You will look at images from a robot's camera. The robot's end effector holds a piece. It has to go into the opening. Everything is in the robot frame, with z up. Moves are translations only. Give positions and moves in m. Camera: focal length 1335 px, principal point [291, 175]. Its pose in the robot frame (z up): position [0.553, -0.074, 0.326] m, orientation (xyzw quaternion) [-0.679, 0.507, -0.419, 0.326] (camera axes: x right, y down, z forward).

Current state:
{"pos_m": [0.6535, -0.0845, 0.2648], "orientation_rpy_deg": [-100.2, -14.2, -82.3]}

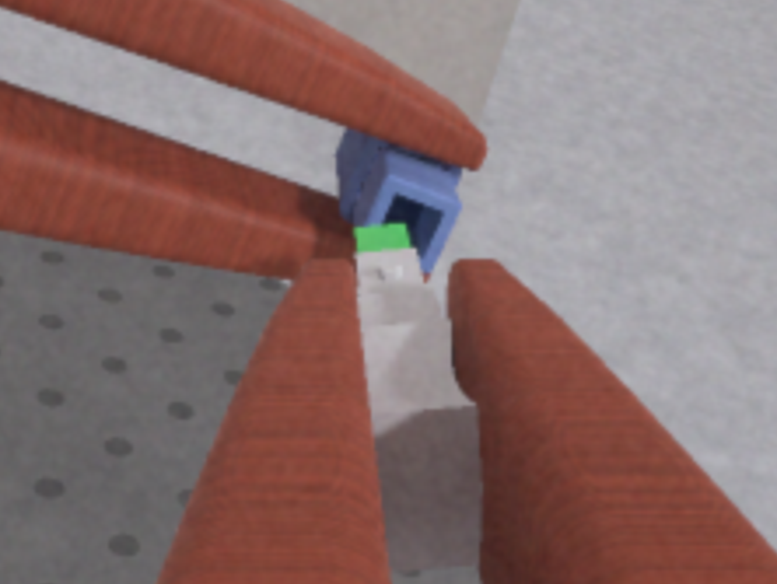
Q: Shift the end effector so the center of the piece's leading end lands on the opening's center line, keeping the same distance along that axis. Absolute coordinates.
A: [0.6540, -0.0877, 0.2659]
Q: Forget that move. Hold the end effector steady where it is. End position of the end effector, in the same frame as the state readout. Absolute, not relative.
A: [0.6535, -0.0845, 0.2648]
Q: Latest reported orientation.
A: [-100.2, -14.2, -82.3]
